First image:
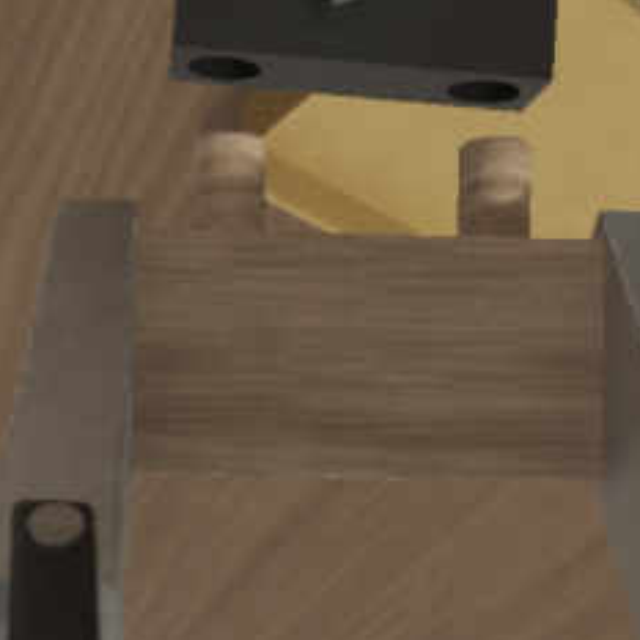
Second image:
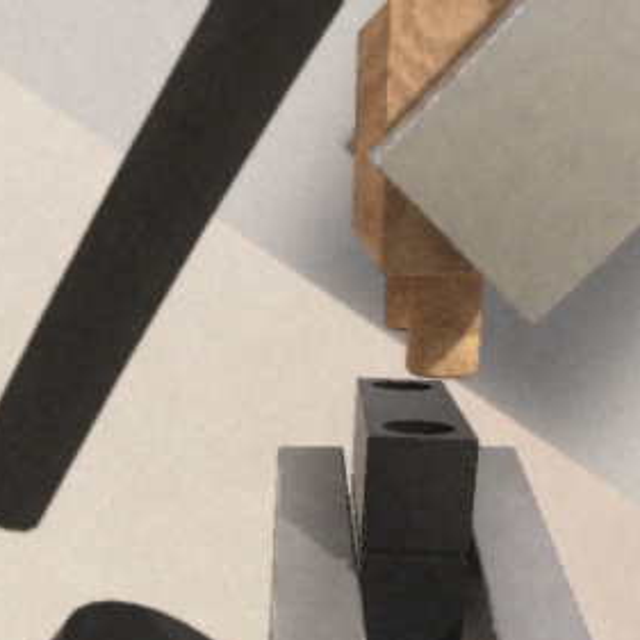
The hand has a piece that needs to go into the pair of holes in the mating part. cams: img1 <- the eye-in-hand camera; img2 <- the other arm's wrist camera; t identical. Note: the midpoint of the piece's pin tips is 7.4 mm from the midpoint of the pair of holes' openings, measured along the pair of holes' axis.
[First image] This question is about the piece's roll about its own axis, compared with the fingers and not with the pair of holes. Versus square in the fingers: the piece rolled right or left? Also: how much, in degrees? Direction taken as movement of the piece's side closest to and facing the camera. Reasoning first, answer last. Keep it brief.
Across its leading end, its midline runs from [196, 137] to [528, 144]
Square in the fingers, that would run from [196, 137] to [528, 144]
So it's rolled about 0°
Final answer: 0°

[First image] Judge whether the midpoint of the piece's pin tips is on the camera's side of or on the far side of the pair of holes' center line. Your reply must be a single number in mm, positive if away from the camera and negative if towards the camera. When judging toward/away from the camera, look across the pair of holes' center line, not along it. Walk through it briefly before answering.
The first image: leading end at [362, 141], pair of holes at [354, 80]
The second image: leading end at [425, 348], pair of holes at [409, 404]
Let g be the gap along the axis, d the offset away from the first image's camera, and s the offset to the right in the first image
s ≈ 1.4 mm
In the first image it looks 6.7 mm out along the axis: 0.95 g + 0.31 d = 6.7
In the second image it looks 1.4 mm across the axis (right is positive): -0.97 d + 0.23 s = 1.4
Solving: g = 7.4 mm, d = -1.1 mm
Final answer: -1.1

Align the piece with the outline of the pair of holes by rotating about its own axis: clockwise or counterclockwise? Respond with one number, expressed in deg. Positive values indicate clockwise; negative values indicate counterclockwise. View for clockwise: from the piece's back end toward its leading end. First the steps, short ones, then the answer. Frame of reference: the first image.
Across its leading end, its midline runs from [196, 137] to [528, 144]
Matched to the pair of holes, that would run from [196, 135] to [527, 146]
So it's rolled about 2° counterclockwise
Final answer: +2

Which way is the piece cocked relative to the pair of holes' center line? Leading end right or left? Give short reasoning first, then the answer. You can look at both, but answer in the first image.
Leading end at [362, 141]
30 mm back along its center line: [357, 404]
If it were straight, that would be at [343, 402]
The difference has a component of 14.5 px right
At about 8.96 px/mm, that's 14.5 / 8.96 = 1.6 mm
Its back end leans asin(1.6 / 30) = 3° that way, so its leading end points left
Final answer: left

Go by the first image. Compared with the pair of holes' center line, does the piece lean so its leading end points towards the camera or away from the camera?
towards

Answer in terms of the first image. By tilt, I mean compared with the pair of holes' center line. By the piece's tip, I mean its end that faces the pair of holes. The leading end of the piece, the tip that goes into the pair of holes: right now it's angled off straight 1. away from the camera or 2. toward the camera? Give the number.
2
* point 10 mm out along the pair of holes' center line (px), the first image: [347, 165]
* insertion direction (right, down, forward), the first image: [0.08, -0.99, 0.08]
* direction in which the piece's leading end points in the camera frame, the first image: [0.02, -1.00, 0.04]
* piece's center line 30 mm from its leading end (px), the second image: [438, 91]
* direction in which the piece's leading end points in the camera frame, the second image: [0.00, 0.94, 0.35]
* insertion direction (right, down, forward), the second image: [-0.03, 0.96, 0.29]
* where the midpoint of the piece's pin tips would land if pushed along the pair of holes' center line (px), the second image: [420, 406]
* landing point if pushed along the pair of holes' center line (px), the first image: [367, 77]
